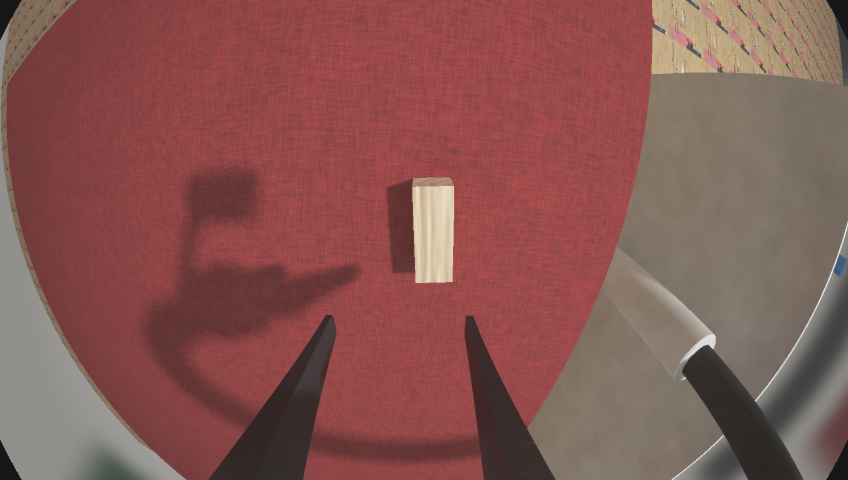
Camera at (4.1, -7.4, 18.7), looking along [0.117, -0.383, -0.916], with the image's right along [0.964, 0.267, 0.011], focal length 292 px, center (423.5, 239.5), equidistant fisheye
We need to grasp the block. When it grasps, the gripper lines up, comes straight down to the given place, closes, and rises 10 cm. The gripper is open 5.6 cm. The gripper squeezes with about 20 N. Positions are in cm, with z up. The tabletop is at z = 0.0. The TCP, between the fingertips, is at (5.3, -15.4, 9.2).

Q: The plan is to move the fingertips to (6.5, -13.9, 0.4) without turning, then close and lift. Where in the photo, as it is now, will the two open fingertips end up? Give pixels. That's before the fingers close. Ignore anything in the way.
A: (389, 225) and (472, 224)

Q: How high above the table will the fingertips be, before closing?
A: 0.4 cm

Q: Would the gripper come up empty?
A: No

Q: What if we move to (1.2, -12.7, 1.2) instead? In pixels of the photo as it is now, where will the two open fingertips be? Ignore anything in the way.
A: (312, 193) and (398, 190)

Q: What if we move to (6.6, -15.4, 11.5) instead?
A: (353, 368) and (502, 365)

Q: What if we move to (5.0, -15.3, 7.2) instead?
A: (339, 292) and (455, 292)
